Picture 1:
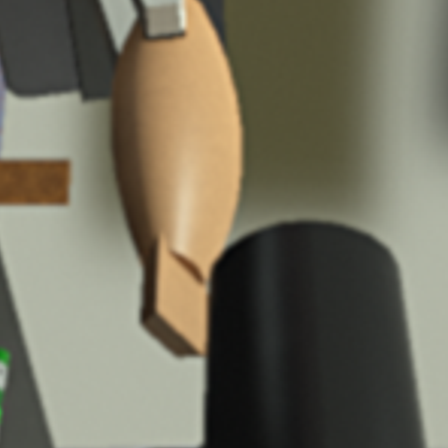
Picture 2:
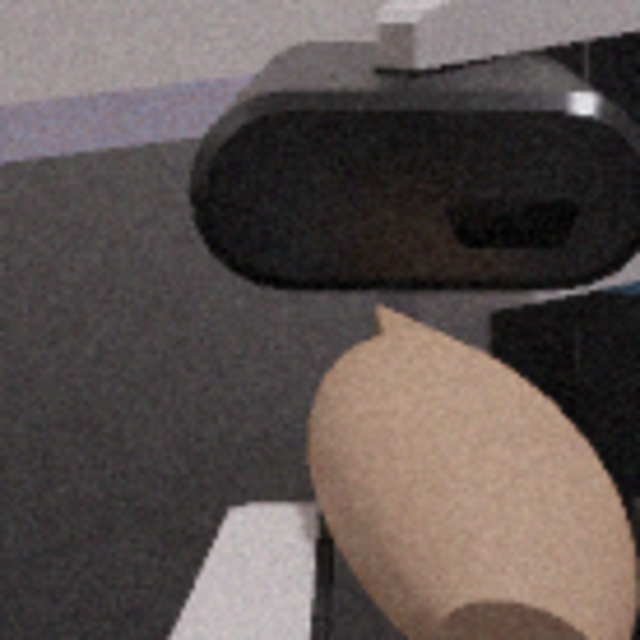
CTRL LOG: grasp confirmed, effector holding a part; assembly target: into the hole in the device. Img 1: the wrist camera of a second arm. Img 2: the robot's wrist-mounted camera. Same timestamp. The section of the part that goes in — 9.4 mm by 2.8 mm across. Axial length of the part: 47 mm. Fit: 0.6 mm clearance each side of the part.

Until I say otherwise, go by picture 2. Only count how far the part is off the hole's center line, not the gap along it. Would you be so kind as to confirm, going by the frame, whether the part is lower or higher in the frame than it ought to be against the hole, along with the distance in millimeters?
Lower, 9.4 mm

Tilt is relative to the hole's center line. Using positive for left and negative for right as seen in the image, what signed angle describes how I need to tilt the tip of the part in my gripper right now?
-3.7°

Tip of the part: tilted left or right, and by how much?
Left by 3.7°

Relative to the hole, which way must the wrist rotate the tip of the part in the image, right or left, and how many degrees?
Right, 3.7 degrees

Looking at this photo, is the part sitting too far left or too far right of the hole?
It's sitting too far left.

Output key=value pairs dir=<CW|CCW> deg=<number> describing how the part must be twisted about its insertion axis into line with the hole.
dir=CCW deg=26.8
